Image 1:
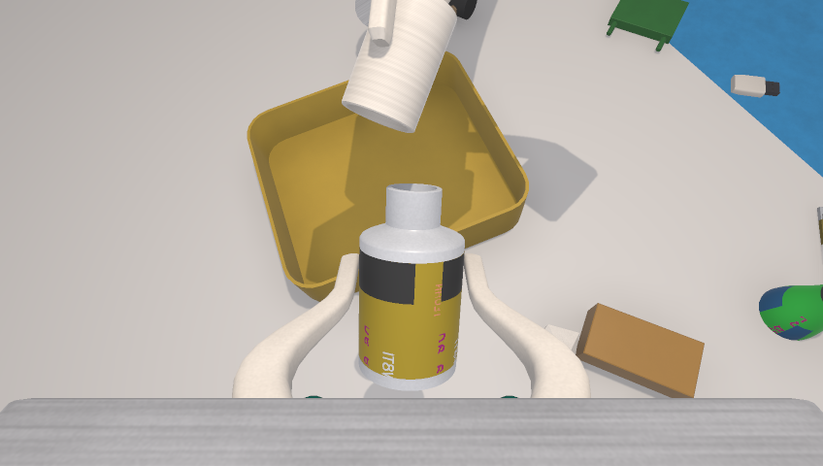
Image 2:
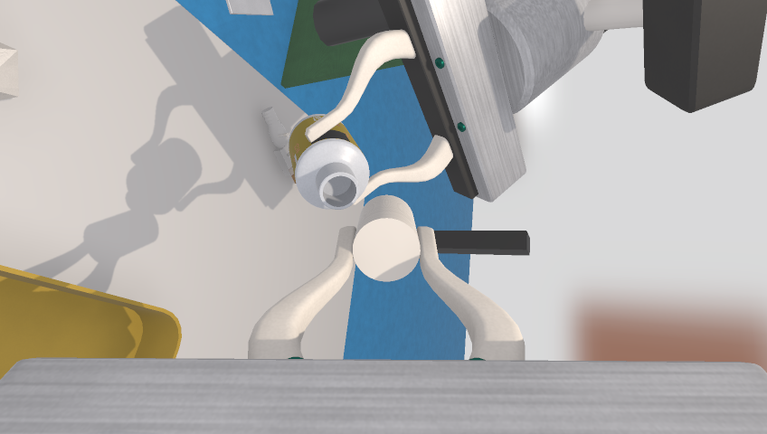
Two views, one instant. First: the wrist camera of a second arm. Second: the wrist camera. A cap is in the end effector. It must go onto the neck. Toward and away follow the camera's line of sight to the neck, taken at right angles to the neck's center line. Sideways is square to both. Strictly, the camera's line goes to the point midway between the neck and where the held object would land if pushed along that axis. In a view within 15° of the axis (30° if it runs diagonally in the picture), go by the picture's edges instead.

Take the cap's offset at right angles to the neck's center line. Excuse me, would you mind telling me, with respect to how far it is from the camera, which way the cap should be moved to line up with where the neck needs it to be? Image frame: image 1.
Farther from the camera

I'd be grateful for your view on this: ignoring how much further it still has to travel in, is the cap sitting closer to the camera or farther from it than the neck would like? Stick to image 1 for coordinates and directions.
closer

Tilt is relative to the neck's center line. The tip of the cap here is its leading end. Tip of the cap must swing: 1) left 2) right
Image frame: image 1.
2

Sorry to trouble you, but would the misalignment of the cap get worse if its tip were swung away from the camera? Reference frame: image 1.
No

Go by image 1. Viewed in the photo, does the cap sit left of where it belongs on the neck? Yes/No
Yes

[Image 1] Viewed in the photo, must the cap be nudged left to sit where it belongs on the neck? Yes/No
No
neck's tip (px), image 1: (414, 187)
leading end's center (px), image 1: (377, 118)
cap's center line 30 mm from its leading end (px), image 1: (418, 10)
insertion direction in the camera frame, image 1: [-0.04, 0.97, 0.25]
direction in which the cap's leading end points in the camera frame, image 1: [-0.36, 0.93, 0.09]
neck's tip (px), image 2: (339, 191)
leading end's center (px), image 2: (386, 221)
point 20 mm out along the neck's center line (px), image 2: (349, 214)
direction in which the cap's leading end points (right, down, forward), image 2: [0.01, -0.28, 0.96]
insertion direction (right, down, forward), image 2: [-0.27, -0.48, 0.84]
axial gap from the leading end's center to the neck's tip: 19.9 mm
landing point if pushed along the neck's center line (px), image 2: (373, 198)
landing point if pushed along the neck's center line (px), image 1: (376, 191)

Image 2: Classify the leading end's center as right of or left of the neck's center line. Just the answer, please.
right

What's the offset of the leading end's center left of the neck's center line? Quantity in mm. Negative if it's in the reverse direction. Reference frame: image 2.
-11.4
